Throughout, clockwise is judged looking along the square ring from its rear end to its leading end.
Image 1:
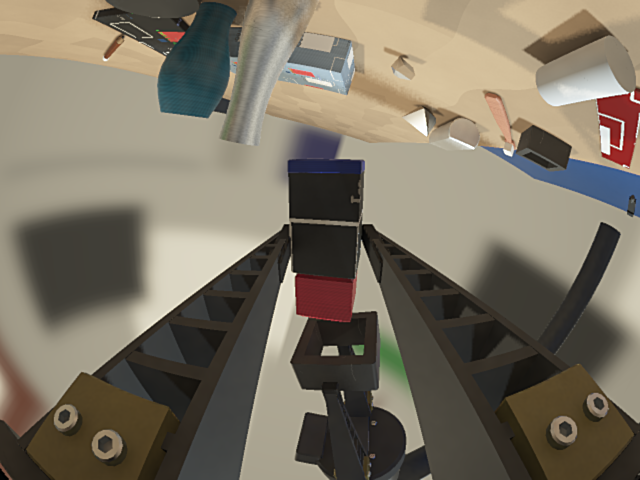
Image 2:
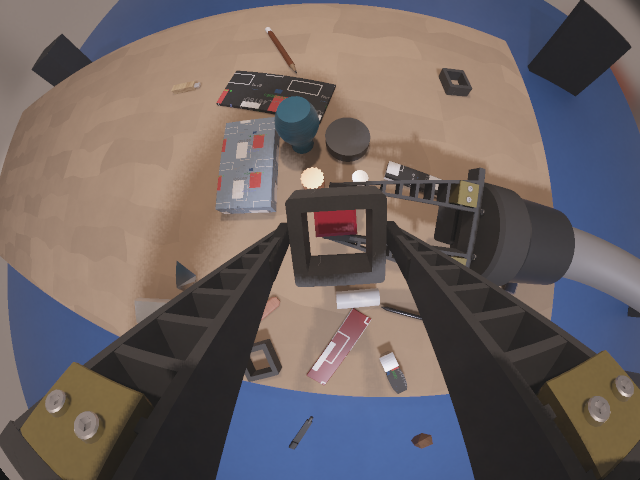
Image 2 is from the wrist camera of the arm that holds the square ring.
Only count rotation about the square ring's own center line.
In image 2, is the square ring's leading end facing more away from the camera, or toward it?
Away
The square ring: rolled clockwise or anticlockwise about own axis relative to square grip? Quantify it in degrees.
Anticlockwise, 2 degrees
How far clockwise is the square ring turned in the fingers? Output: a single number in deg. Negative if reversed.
-2
